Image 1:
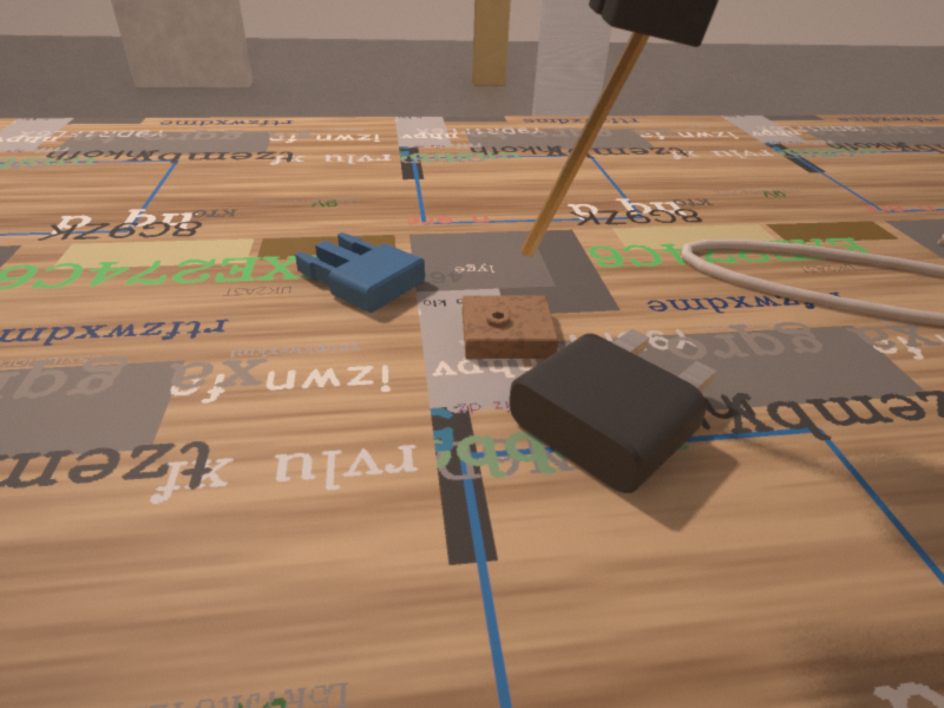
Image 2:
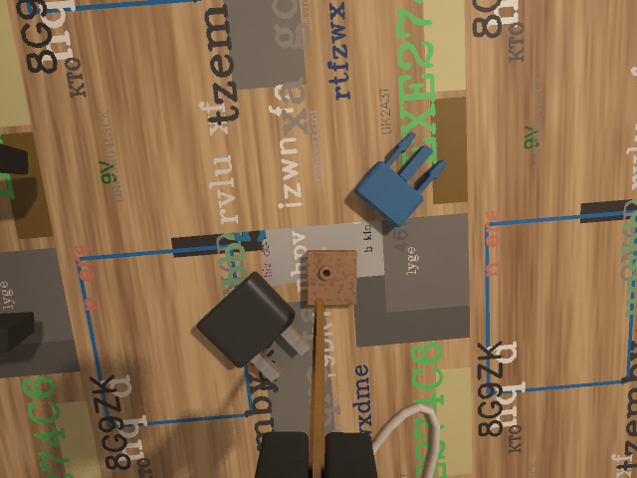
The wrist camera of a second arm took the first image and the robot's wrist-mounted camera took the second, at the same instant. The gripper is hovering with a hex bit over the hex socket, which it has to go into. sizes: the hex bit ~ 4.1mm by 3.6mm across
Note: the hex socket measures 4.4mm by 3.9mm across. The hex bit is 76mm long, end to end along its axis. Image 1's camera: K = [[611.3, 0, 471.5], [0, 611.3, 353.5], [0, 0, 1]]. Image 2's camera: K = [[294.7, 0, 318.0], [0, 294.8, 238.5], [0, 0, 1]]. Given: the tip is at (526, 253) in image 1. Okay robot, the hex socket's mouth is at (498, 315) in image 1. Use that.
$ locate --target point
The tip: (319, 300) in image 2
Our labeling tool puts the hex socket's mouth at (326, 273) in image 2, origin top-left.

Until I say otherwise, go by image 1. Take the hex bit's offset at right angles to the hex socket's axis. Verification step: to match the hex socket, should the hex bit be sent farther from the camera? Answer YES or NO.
YES
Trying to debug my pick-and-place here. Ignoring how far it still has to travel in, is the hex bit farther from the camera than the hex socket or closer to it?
Closer
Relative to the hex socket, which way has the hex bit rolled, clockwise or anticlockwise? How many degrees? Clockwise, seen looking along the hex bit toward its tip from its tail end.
Hard to tell from this view: somewhere between 19.0° clockwise and 10.0° anticlockwise. A closer look or another angle would help.
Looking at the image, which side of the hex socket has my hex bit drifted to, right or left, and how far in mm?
Right, 6.9 mm
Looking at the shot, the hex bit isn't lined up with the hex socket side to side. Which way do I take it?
Left
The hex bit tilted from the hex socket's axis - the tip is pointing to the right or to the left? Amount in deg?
Left, 20.3°
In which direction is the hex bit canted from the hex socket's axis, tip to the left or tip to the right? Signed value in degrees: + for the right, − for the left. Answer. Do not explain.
-20.3
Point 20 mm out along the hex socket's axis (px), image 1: (502, 259)
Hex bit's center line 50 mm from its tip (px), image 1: (614, 84)
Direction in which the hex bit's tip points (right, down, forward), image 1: [-0.38, 0.73, 0.57]
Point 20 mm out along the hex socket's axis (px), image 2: (328, 284)
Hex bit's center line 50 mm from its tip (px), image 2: (317, 412)
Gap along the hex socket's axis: 2.42 cm
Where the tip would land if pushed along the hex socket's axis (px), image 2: (318, 285)
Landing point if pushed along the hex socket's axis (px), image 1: (519, 322)
